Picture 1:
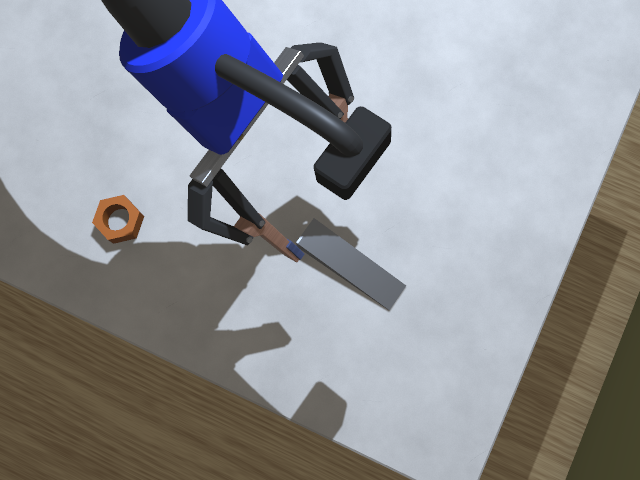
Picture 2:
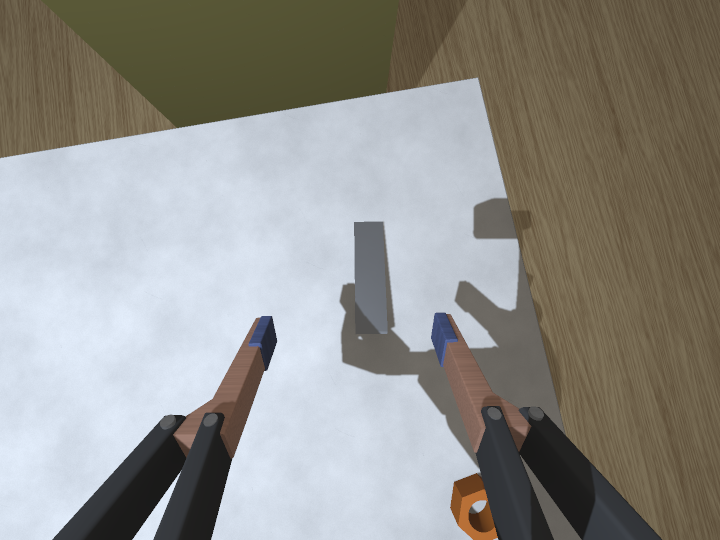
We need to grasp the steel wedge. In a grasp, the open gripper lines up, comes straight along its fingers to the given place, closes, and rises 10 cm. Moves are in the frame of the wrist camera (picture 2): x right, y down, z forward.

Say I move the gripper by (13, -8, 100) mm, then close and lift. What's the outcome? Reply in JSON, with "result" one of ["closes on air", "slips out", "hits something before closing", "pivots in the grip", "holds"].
{"result": "holds"}

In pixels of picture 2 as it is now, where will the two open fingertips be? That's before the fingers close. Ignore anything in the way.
(322, 296) and (418, 295)

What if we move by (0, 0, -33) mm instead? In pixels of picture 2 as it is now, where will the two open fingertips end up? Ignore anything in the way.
(252, 344) and (451, 340)

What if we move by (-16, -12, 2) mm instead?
(248, 306) and (403, 303)

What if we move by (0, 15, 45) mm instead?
(294, 336) and (416, 333)

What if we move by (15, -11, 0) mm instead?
(302, 309) and (459, 306)
